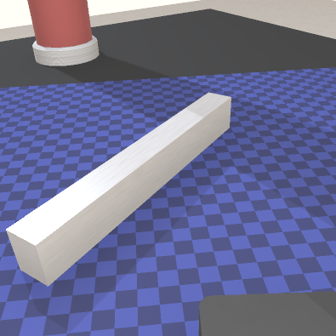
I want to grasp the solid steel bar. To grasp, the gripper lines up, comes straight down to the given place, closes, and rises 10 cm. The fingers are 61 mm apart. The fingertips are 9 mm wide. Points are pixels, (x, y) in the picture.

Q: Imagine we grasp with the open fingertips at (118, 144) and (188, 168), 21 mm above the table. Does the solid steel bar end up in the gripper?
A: Yes.
